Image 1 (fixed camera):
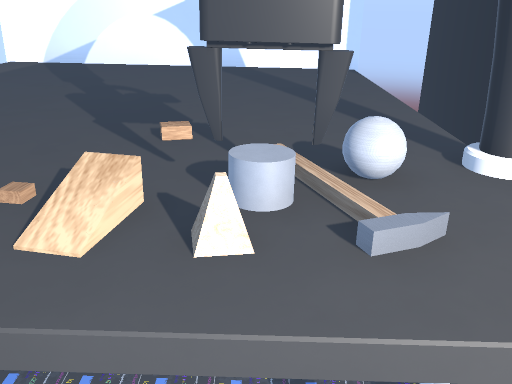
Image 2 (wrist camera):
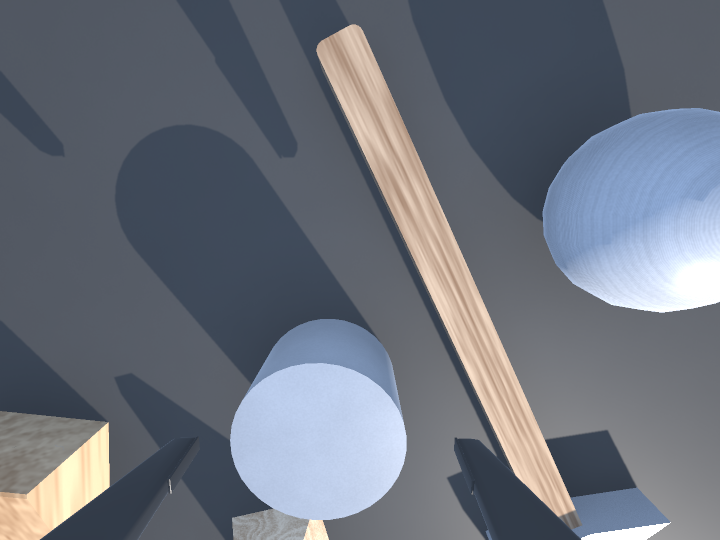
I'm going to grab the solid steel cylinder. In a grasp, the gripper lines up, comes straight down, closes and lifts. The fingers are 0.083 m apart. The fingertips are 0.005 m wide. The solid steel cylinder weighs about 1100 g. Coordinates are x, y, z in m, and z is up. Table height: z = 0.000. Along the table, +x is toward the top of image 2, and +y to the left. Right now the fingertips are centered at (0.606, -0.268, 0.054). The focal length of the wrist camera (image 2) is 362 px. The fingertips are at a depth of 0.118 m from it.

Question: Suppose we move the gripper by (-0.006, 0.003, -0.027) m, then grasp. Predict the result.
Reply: It's held firmly, and lifts cleanly.

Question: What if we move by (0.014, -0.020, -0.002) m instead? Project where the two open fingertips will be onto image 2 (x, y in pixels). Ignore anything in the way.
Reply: (260, 399) and (514, 401)

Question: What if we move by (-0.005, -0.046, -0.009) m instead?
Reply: (341, 437) and (575, 438)

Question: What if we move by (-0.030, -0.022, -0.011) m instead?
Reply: (279, 495) and (501, 495)

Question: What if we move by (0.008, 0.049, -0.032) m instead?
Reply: (112, 373) and (315, 374)

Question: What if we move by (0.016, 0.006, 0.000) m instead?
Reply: (176, 397) and (437, 398)

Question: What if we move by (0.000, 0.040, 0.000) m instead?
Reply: (75, 442) and (330, 443)

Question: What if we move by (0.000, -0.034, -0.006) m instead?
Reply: (306, 430) and (547, 431)
